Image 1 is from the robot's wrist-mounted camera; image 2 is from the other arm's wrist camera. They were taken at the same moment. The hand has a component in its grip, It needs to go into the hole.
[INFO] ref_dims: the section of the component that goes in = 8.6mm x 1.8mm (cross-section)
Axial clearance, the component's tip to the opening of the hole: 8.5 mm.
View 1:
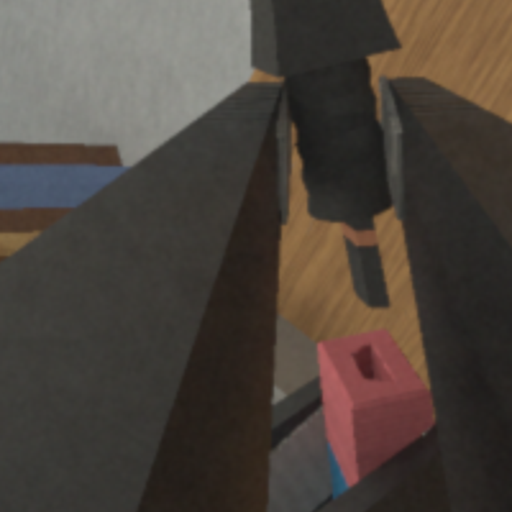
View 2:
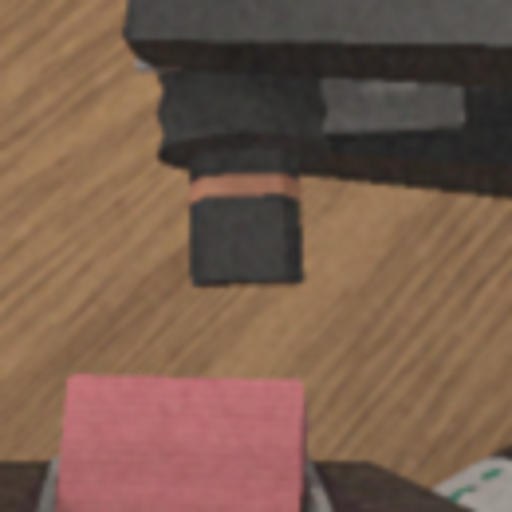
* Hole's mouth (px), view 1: (370,363)
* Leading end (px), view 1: (370,299)
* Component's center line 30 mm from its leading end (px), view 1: (316,22)
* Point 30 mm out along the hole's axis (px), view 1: (342,92)
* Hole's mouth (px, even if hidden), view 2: (191,393)
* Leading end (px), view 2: (247,282)
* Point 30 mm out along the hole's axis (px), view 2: (211,29)
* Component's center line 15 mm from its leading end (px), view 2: (241,95)
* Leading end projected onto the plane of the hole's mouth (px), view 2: (242,394)
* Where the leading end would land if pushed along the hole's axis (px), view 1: (378,378)
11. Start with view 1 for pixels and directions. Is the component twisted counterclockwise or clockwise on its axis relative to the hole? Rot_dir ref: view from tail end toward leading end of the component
Counterclockwise
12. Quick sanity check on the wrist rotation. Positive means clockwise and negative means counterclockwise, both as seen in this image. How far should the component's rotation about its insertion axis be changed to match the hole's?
3°
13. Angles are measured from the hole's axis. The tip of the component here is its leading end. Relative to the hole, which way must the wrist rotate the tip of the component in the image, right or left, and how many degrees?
Left, 5 degrees
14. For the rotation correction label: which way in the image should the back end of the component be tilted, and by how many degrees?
Right, 5°
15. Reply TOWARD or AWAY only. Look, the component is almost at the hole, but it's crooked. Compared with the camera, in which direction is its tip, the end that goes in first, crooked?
TOWARD
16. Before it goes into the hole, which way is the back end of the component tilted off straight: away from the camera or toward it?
The back end is tilted 3° away from the camera.
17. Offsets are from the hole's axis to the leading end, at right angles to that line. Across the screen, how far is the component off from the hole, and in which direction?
0.7 mm to the right
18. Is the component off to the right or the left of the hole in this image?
The right
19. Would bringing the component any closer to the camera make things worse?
Yes
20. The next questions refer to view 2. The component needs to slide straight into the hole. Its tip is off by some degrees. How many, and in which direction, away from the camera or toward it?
4 degrees, away from the camera.
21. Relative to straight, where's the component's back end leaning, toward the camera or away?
It's leaning toward the camera.
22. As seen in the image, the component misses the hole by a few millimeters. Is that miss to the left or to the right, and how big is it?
To the right, 3.7 mm
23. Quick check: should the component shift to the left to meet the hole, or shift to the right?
It should shift to the left.
